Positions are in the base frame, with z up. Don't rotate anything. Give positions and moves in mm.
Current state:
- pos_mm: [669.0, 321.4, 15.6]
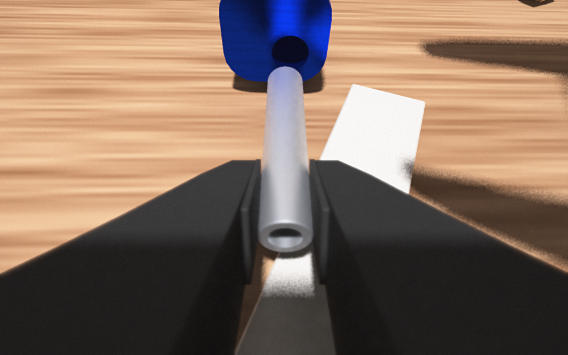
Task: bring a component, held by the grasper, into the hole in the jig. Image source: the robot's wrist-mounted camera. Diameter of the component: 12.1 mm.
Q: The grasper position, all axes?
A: [669.0, 321.4, 15.6]
